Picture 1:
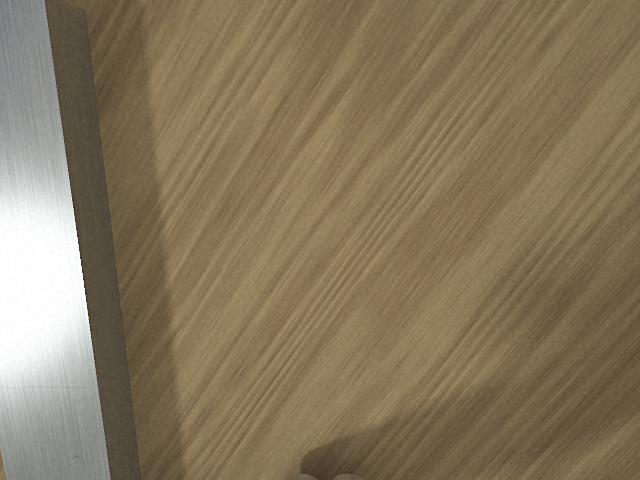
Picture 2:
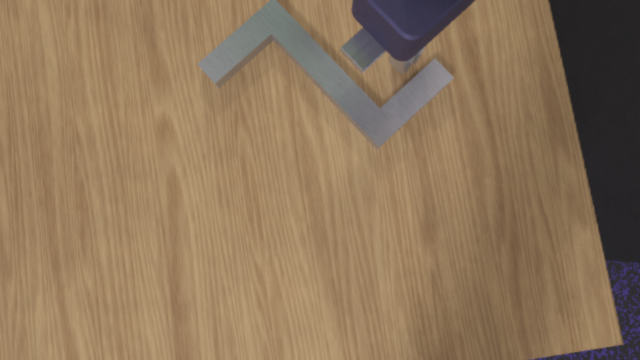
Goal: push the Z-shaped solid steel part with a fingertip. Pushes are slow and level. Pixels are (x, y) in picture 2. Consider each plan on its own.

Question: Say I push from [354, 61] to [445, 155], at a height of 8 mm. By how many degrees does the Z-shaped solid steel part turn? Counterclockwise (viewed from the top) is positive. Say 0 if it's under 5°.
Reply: -9

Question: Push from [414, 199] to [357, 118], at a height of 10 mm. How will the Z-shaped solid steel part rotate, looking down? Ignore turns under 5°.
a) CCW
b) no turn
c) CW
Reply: b

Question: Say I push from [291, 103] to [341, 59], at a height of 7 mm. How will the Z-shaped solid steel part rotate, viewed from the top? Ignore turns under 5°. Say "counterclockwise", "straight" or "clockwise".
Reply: straight

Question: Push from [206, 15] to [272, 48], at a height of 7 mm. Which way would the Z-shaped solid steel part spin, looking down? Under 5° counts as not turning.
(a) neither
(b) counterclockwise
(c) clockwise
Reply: a

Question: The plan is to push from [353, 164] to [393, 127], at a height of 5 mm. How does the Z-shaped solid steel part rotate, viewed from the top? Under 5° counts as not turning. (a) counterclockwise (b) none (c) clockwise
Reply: a

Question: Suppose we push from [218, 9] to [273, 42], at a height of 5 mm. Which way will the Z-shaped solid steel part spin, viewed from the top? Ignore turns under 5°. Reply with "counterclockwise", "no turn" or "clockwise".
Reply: no turn

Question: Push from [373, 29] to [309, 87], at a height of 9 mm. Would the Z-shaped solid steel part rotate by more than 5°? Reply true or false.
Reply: false

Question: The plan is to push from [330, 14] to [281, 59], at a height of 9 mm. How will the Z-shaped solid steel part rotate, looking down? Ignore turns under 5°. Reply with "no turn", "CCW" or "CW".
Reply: CCW

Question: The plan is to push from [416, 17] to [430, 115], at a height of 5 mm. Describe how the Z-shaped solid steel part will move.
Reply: It slides, and turns clockwise by about 20° (seen from above).

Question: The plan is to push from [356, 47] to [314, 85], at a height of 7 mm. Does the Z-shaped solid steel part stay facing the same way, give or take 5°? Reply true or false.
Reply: true

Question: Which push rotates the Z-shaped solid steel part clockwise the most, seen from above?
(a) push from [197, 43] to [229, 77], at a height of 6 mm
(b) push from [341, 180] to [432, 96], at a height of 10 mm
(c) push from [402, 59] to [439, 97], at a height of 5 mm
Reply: (c)
